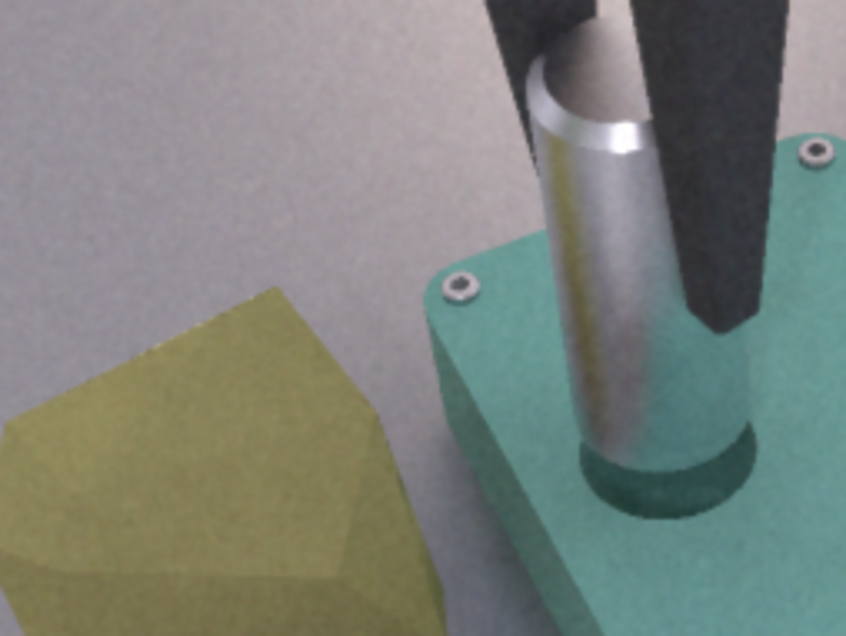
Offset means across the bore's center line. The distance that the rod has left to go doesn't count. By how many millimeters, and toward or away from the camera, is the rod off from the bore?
0.9 mm toward the camera.

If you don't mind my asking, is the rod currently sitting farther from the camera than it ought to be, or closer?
closer

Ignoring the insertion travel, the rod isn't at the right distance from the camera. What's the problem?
It's too close to the camera.
